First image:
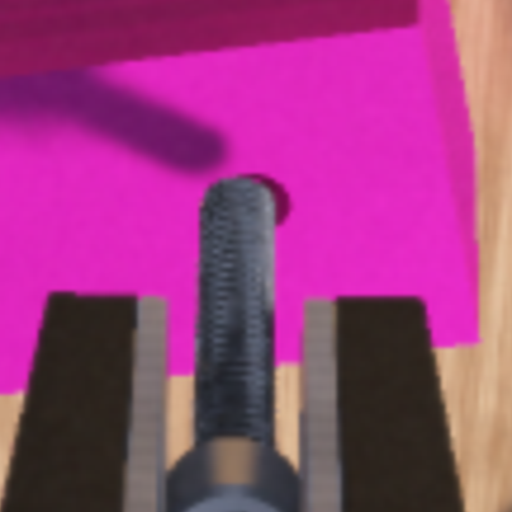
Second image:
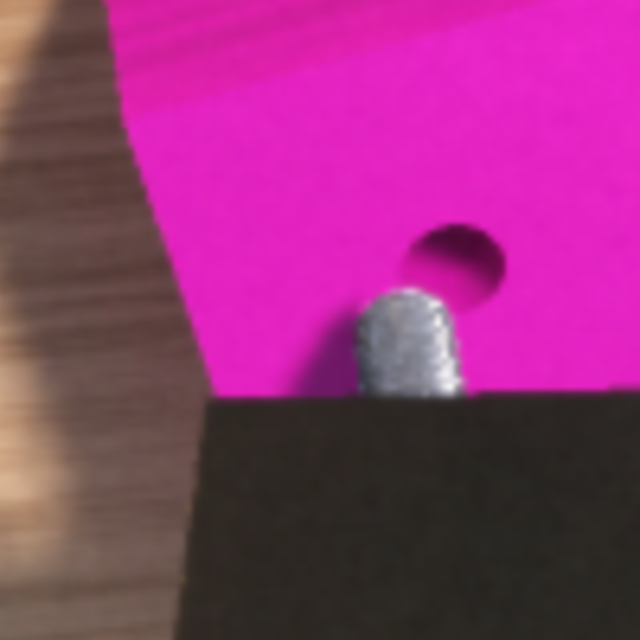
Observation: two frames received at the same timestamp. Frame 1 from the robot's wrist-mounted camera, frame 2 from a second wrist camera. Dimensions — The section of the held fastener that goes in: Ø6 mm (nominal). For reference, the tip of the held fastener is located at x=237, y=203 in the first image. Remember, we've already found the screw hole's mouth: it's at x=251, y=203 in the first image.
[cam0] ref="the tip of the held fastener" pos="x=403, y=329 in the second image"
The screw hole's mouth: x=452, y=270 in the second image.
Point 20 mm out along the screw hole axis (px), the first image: x=237, y=375
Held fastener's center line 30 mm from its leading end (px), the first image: x=233, y=462
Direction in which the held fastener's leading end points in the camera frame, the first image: [-0.01, -0.58, 0.81]
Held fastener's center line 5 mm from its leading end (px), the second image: x=410, y=375
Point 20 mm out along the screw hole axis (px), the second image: x=507, y=468
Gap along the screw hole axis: 4.3 mm
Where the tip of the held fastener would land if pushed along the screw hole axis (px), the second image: x=393, y=289
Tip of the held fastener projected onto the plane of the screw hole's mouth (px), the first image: x=240, y=169

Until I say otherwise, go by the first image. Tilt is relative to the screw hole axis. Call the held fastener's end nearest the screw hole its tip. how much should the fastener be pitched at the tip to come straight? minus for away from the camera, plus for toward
+3°

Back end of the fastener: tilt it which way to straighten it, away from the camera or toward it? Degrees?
Away from the camera, 3°

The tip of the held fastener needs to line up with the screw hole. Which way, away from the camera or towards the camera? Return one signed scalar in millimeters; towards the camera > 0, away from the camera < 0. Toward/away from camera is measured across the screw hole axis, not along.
-3.5

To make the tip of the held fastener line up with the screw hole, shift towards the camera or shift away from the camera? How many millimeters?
Away, 3.5 mm

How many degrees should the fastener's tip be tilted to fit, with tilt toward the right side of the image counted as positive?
2°

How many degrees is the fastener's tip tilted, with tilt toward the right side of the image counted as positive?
-2°

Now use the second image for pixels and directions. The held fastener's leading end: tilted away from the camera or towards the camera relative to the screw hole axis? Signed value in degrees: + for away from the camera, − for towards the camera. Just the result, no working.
3
